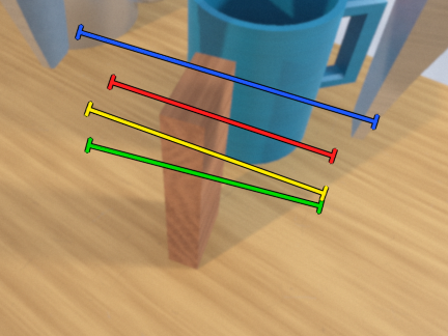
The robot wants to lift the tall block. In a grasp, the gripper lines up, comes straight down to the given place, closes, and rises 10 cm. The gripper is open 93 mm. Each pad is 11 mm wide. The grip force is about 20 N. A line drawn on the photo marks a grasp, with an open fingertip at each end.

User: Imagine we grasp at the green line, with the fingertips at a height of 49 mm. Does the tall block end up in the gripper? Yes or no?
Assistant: Yes
